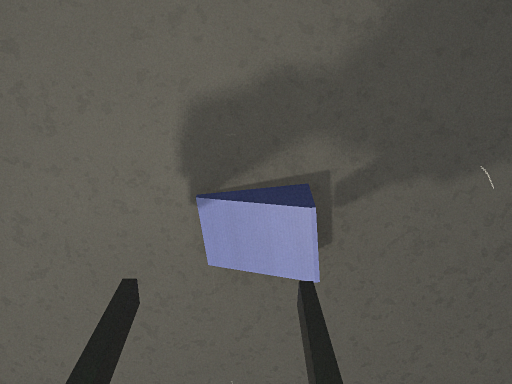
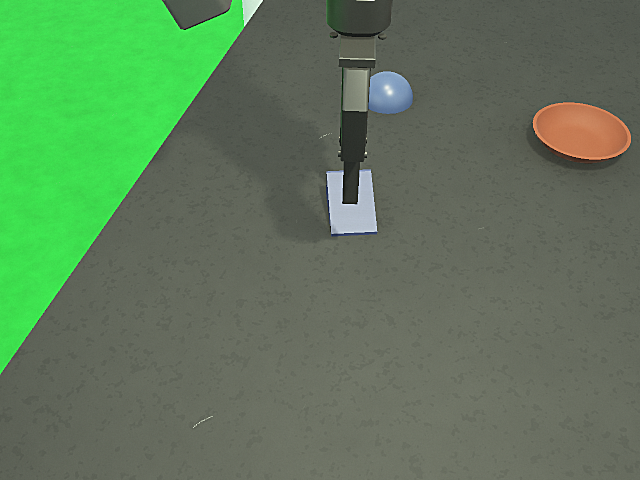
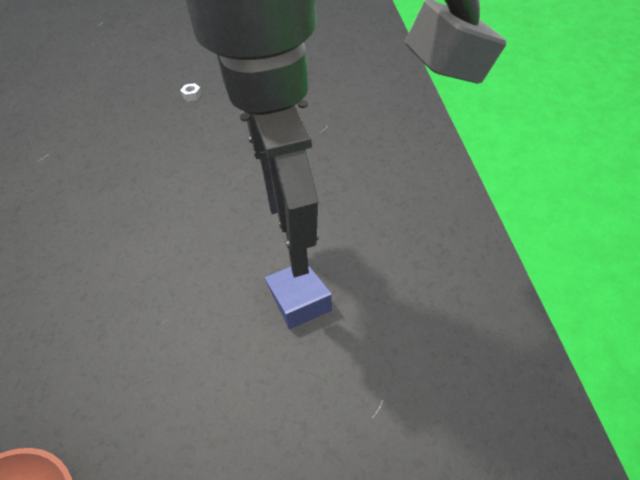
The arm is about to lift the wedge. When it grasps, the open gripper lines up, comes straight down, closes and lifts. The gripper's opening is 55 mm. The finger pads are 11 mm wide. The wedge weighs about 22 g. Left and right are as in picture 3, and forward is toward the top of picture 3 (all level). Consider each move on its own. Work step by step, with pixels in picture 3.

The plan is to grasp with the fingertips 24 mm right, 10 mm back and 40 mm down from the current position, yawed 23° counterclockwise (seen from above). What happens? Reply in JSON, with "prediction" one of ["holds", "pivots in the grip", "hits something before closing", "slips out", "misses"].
Open fingertips: [301, 260] and [349, 304]
Their height above the table: 12 mm
Way in: clear.
The fingers overlap it by 8 mm from their tips.
They meet a corner or a slope.
That's too steep for friction to hold.
Answer: {"prediction": "slips out"}

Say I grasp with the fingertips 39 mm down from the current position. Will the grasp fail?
Open fingertips: [283, 244] and [303, 299]
Their height above the table: 13 mm
Way in: a finger hits the wedge at [311, 297].
Answer: Yes.
